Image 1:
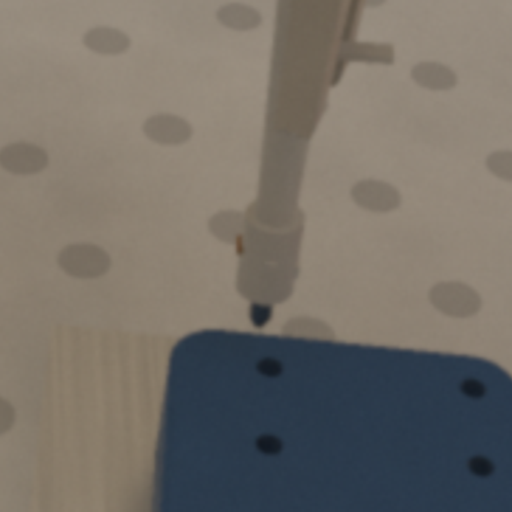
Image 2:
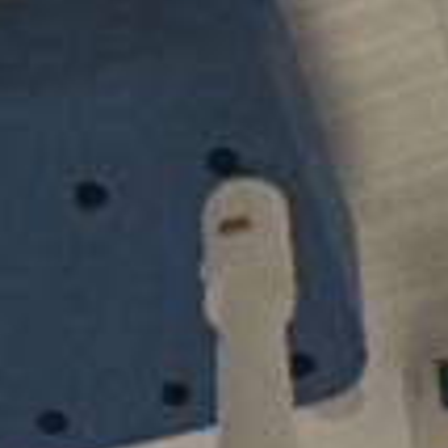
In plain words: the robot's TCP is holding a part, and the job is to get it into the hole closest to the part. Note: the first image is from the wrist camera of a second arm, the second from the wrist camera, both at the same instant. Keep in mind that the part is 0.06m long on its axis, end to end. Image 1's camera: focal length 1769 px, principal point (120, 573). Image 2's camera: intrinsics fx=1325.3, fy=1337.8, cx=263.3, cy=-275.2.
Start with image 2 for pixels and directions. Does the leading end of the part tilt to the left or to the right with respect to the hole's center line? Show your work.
Leading end at (243, 169)
30 mm back along its center line: (253, 380)
If it were straight, that would be at (238, 393)
The difference has a component of 14.9 px to the right
At about 11.15 px/mm, that's 14.9 / 11.15 = 1.3 mm
Its tail end leans asin(1.3 / 30) = 2° that way, so its leading end points to the left
So: Left
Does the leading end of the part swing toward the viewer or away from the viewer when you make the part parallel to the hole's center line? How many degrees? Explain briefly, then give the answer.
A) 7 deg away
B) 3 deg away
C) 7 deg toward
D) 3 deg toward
If it were straight, the part would be seen about 39° from end-on
It's seen about 36° from end-on
Its tail end leans 39 - 36 = 3° toward the viewer, so its leading end points away from the viewer
So: D
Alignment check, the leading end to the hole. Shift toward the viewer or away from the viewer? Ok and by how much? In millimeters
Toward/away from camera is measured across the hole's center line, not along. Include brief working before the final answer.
Image 2: leading end at (243, 169), hole at (223, 162)
Image 1: leading end at (258, 325), hole at (269, 367)
Let g be the gap along the axis, d the offset away from image 2's camera, and s the offset to the right in image 2
s ≈ 2.3 mm
In image 2 it looks 0.7 mm out along the axis: 0.63 g + 0.78 d - 0.01 s = 0.7
In image 1 it looks 5.9 mm out along the axis: 0.72 g - 0.13 d + 0.68 s = 5.9
Solving: g = 5.4 mm, d = -3.4 mm
So: 3.4 mm away
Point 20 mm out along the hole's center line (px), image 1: (290, 268)
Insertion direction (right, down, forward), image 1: [-0.09, 0.62, 0.78]
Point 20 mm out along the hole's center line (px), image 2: (217, 293)
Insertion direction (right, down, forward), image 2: [0.00, -0.35, 0.94]
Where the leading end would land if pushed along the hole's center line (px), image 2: (243, 138)
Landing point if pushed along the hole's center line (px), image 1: (253, 350)
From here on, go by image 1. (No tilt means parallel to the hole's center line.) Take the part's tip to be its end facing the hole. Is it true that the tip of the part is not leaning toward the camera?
No
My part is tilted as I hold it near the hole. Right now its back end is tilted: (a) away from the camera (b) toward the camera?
a
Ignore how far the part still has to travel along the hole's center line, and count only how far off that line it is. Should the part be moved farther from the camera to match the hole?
No
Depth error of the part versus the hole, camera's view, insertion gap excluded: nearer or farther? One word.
farther
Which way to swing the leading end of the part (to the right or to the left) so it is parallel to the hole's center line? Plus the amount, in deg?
2 deg left
